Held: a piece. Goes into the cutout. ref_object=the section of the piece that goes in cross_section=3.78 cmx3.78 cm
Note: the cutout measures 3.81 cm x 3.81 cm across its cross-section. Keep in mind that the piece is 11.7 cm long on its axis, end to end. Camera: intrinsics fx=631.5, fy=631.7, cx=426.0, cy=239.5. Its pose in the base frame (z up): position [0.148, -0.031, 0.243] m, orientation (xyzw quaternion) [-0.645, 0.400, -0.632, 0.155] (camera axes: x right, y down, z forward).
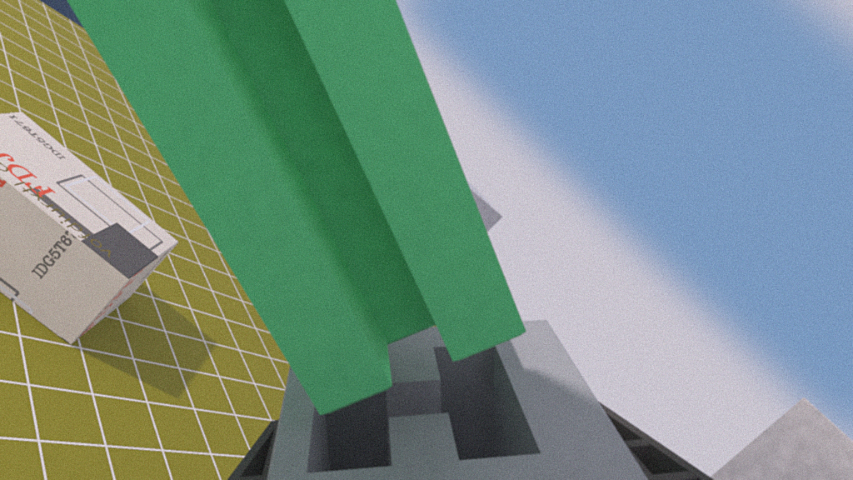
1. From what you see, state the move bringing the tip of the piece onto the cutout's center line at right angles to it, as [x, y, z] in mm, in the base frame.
[-8.7, 0.6, -0.6]
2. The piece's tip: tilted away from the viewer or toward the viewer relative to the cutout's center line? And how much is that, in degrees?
Away, 7°
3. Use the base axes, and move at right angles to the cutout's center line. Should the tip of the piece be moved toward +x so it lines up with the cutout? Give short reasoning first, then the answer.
Move to the right ≈ -0.1 mm, along [-0.09, -0.70, 0.71]
Move away from the viewer ≈ -8.8 mm, along [1.00, -0.06, 0.06]
x: -0.1 × -0.09 + -8.8 × 1.0 = -8.8 mm
=> No
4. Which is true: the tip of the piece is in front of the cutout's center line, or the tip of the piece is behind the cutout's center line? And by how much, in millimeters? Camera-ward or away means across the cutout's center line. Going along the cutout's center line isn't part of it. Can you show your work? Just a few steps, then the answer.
Tip at (414, 321), cutout at (415, 397)
Gap along the axis ≈ 11.7 mm
Pushed straight in, it lands at (415, 373)
Its miss has a component of 24.2 px away from the viewer
Scale that way ≈ 2.76 px/mm
Offset = 24.2 / 2.76 = 8.8 mm
=> Behind, 8.8 mm
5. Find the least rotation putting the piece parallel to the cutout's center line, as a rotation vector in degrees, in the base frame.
[21, 3, -3]
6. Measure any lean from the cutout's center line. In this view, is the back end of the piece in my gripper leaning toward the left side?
Yes
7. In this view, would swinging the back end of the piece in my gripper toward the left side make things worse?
Yes
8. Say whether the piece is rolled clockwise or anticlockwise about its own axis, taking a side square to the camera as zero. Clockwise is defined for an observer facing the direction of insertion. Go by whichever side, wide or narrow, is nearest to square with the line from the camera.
Clockwise
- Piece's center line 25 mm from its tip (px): (361, 213)
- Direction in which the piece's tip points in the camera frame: [0.37, 0.83, 0.41]
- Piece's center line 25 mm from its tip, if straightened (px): (410, 198)
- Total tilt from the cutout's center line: 22°
